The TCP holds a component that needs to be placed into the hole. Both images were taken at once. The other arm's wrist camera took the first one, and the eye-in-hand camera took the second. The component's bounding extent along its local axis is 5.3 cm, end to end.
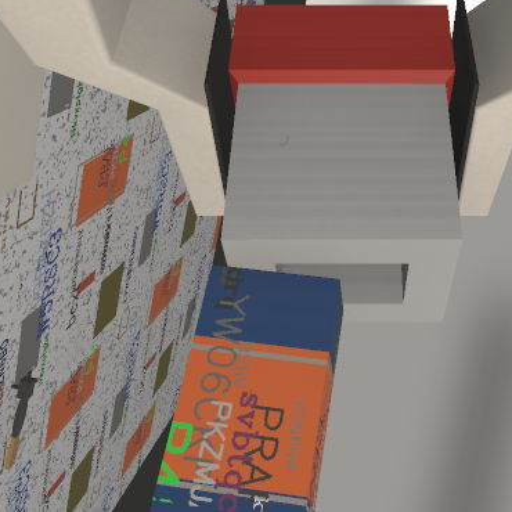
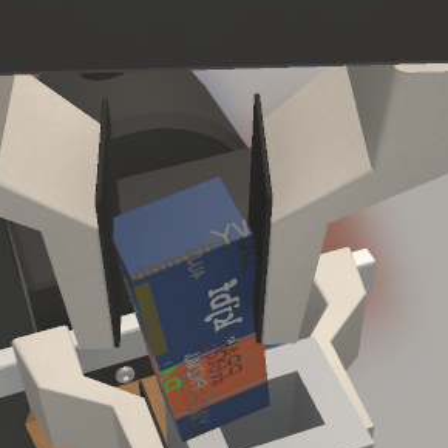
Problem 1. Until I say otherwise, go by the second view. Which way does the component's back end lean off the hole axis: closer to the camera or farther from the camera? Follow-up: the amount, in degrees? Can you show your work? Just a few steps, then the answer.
Tip at [214, 398]
50 mm back along its center line: [179, 239]
If it were straight, that would be at [216, 205]
The difference has a component of 32.0 px closer to the camera
At about 5.01 px/mm, that's 32.0 / 5.01 = 6.4 mm
Its back end leans asin(6.4 / 50) = 7° that way, so its tip points farther from the camera
Answer: closer, 7°

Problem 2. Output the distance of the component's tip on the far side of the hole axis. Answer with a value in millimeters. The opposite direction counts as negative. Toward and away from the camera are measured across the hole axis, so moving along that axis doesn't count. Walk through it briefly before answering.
The second view: tip at [214, 398], hole at [265, 411]
The first view: tip at [280, 287], hole at [342, 284]
Let g be the gap along the axis, d the offset away from the second view's camera, and s the offset to the right in the second view
s ≈ -9.7 mm
In the second view it looks 1.3 mm out along the axis: 0.54 g + 0.84 d + 0.05 s = 1.3
In the first view it looks 0.5 mm out along the axis: 0.89 g - 0.41 d + 0.18 s = 0.5
Solving: g = 2.7 mm, d = 0.4 mm
Answer: +0.4

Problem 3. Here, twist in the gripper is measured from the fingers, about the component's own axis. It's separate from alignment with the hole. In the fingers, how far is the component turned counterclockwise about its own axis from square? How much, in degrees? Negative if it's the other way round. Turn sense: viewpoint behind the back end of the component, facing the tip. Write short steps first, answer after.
Across its tip, its midline runs from [171, 416] to [257, 380]
Square in the fingers, that would run from [168, 401] to [261, 394]
So it's rolled about 20° counterclockwise
Answer: +20

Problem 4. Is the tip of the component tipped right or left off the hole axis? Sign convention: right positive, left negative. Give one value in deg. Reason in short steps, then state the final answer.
Tip at [214, 398]
50 mm back along its center line: [179, 239]
If it were straight, that would be at [216, 205]
The difference has a component of 33.4 px left
At about 7.05 px/mm, that's 33.4 / 7.05 = 4.7 mm
Its back end leans asin(4.7 / 50) = 5° that way, so its tip points right
Answer: +5

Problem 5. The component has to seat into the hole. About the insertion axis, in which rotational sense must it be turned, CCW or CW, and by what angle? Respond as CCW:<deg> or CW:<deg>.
CW:2

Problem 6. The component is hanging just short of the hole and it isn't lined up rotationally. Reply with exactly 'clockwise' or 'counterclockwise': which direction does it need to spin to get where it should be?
clockwise

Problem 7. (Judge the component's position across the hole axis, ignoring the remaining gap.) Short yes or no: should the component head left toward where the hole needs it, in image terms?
No

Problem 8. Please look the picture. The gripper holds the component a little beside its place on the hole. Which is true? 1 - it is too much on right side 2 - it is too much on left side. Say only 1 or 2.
2
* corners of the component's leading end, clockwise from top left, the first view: [212, 264], [340, 278], [343, 310], [226, 296]
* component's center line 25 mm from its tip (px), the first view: [243, 478]
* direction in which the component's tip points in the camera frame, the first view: [0.14, -0.83, 0.54]
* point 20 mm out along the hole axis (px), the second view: [271, 347]
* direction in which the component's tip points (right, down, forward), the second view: [0.13, 0.56, 0.82]
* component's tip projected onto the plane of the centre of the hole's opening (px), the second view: [214, 406]
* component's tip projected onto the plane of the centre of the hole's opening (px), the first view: [281, 270]

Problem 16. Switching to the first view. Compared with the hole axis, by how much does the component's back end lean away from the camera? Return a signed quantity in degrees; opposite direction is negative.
+5

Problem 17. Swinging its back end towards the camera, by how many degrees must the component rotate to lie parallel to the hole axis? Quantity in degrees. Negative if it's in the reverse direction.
+5

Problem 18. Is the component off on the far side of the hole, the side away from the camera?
No
